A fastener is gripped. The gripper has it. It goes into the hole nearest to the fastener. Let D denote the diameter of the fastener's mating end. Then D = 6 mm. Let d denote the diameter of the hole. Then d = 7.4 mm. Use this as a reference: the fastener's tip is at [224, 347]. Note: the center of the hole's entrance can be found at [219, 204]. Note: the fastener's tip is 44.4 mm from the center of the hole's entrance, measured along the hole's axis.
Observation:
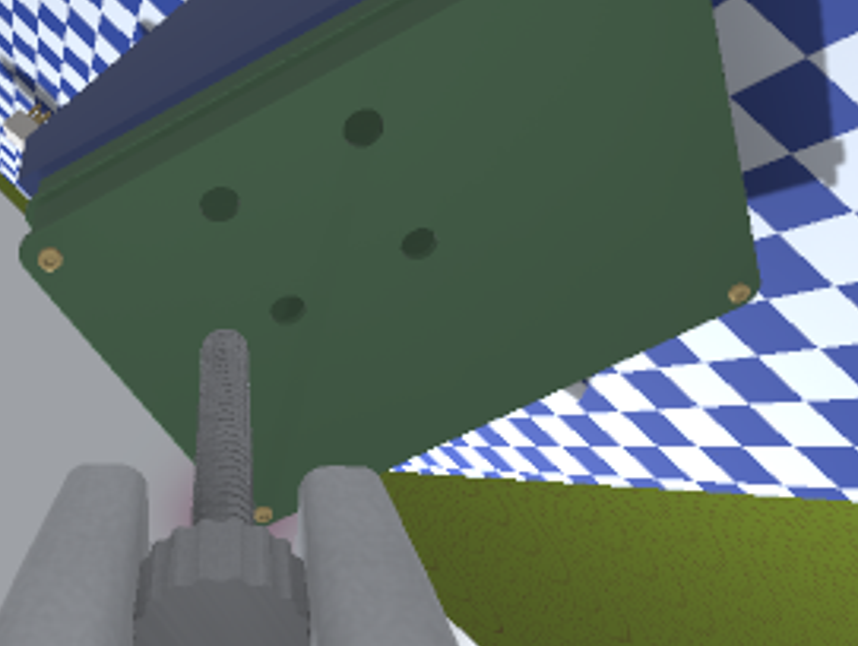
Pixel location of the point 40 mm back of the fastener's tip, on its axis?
[221, 620]

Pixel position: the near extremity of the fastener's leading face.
[220, 328]

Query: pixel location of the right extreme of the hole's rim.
[239, 200]

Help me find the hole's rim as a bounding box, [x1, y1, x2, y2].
[199, 187, 240, 222]

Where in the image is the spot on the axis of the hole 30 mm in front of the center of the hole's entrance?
[245, 307]

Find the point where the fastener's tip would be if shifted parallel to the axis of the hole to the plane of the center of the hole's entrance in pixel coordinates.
[191, 181]

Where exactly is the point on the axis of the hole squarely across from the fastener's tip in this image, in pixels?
[262, 374]

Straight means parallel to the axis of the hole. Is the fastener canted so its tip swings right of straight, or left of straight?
Right

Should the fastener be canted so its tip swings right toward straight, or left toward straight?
Left

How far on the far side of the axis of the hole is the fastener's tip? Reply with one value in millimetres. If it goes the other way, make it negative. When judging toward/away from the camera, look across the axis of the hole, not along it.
-6.0

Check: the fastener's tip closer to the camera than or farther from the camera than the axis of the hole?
closer

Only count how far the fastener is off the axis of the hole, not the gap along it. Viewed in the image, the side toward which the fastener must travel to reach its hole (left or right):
Right

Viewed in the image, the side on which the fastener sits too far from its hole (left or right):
Left

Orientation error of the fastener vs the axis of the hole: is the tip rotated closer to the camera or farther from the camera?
farther

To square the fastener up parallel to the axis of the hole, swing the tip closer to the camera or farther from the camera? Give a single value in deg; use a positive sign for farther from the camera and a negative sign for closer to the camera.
-9
